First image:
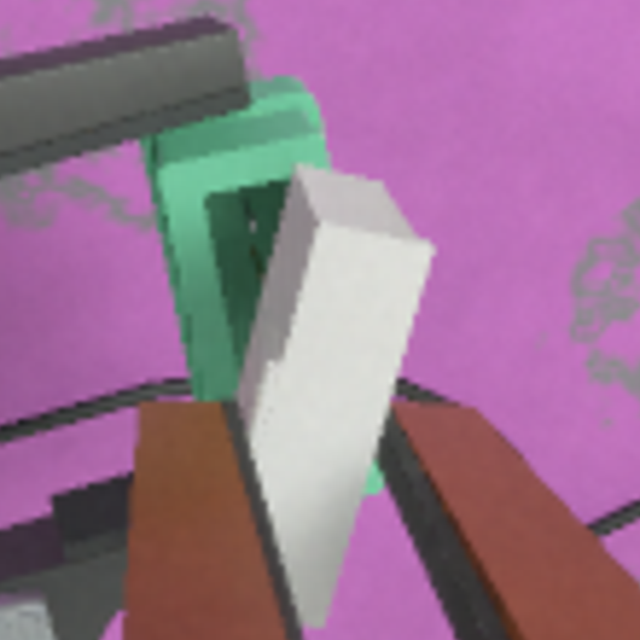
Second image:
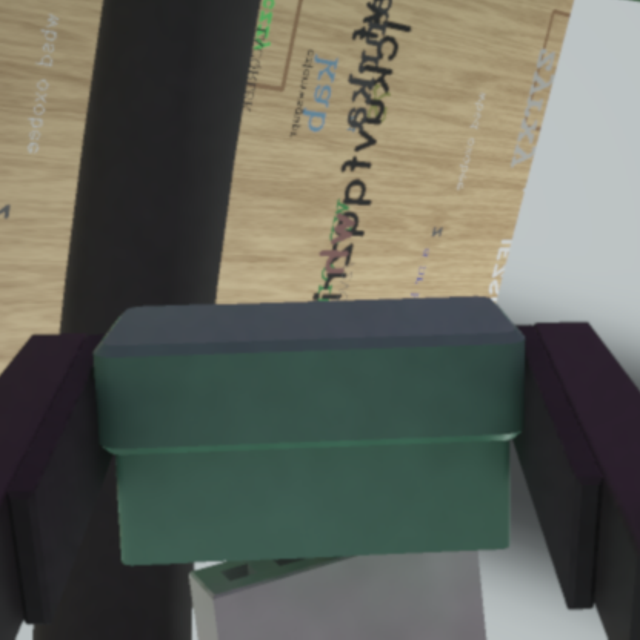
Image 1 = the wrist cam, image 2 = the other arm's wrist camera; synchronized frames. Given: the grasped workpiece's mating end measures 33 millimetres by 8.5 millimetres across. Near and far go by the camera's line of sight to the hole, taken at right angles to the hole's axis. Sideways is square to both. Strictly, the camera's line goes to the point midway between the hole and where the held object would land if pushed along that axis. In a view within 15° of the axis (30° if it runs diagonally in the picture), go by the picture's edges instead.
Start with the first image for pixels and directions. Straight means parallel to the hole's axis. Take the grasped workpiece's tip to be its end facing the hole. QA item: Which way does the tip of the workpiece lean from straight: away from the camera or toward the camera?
The tip leans 5° away from the camera.
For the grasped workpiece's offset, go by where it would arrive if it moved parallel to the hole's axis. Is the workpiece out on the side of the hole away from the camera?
No
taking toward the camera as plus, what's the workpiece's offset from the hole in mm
+2 mm
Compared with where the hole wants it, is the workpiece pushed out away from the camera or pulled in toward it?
Pulled in
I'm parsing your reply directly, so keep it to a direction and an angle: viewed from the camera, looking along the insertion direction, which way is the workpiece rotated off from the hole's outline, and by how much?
clockwise 24°
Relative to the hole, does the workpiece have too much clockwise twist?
Yes.
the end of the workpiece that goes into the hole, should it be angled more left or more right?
left
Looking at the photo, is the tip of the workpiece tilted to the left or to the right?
To the right.
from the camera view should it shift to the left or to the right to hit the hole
to the left
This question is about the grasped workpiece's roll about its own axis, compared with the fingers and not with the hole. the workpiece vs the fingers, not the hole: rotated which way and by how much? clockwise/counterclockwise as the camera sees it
clockwise, 11°
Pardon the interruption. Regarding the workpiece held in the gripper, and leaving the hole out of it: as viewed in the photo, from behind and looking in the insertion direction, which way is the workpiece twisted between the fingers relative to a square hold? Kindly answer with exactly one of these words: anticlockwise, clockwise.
clockwise
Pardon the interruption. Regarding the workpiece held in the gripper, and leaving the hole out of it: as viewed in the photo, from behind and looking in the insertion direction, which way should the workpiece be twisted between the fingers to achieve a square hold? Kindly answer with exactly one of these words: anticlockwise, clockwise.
anticlockwise
